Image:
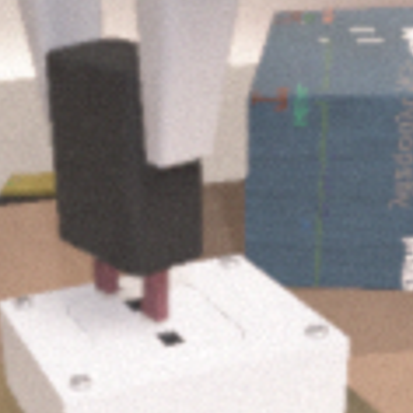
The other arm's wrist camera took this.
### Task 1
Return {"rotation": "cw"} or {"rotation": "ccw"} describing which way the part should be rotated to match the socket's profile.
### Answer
{"rotation": "cw"}
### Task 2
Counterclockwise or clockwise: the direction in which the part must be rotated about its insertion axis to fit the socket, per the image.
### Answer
clockwise
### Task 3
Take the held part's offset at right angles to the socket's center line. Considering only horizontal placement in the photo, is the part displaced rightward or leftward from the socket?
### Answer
It's displaced leftward.
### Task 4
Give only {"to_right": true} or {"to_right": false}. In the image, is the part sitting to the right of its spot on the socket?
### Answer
{"to_right": false}
